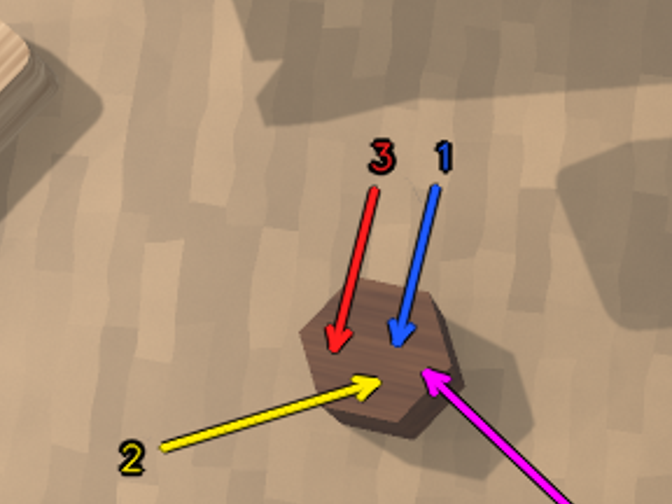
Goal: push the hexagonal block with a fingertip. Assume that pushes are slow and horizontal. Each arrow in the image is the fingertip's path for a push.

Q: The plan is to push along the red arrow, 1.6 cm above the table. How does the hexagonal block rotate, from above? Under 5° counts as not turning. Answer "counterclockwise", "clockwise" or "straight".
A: counterclockwise
